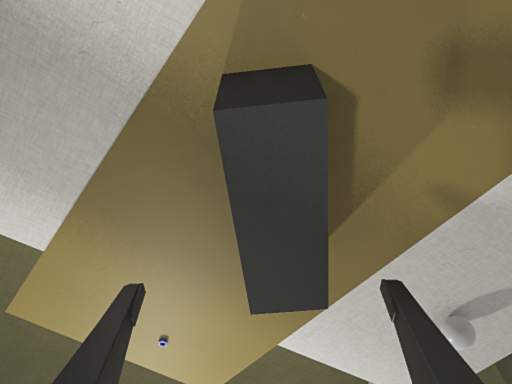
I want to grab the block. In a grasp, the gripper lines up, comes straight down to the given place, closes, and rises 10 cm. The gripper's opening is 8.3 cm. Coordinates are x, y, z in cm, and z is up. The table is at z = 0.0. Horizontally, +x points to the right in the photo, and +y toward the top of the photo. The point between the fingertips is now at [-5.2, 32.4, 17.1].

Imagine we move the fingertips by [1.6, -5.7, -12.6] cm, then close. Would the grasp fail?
No
